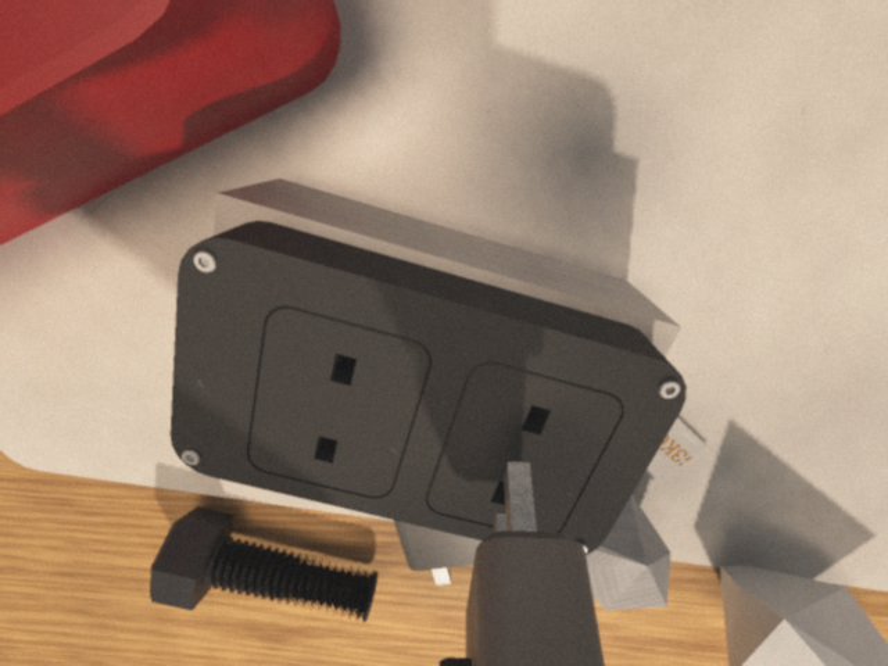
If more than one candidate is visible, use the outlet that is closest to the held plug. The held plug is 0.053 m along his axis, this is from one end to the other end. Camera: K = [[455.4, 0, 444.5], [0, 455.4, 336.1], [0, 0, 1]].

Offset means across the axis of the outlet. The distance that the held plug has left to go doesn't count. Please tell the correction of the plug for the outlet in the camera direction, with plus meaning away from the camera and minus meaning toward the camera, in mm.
+2 mm

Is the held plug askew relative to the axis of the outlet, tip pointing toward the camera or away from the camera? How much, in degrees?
toward, 21.3 degrees

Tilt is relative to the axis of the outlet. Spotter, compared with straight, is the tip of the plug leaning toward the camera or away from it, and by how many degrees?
Toward the camera, 21.3°

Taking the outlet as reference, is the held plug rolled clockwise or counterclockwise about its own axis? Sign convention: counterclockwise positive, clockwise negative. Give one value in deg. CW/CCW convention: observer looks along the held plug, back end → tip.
14.6

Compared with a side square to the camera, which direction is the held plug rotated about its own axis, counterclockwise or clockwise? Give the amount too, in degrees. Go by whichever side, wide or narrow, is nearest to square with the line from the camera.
clockwise, 8.1 degrees

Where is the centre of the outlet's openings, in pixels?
(519, 458)

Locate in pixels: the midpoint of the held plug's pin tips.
(509, 494)

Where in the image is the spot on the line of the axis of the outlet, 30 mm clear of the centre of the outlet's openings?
(540, 571)

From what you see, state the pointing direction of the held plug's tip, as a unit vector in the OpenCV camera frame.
[0.04, -0.71, 0.70]

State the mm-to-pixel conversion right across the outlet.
4.3

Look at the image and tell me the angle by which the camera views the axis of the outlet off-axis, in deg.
39.2 degrees

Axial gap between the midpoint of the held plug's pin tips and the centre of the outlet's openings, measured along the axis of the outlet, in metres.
0.013 m

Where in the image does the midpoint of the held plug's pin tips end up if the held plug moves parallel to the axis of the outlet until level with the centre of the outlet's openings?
(503, 453)

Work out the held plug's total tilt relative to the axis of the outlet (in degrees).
21.7 degrees
